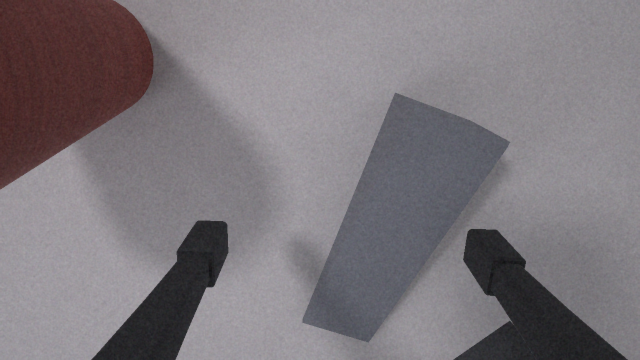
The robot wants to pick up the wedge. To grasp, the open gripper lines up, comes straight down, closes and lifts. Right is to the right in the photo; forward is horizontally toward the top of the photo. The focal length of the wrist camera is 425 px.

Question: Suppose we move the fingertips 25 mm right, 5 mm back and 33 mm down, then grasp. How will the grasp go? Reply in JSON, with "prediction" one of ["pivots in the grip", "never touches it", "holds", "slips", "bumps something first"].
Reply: {"prediction": "slips"}

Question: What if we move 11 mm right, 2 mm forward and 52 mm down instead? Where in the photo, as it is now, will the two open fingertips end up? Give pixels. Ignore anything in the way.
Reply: [281, 175] and [450, 181]

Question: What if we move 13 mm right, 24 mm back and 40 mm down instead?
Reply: [285, 248] and [457, 253]

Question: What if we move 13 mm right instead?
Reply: [275, 238] and [511, 245]

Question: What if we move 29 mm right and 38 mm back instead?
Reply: [327, 348] and [542, 354]
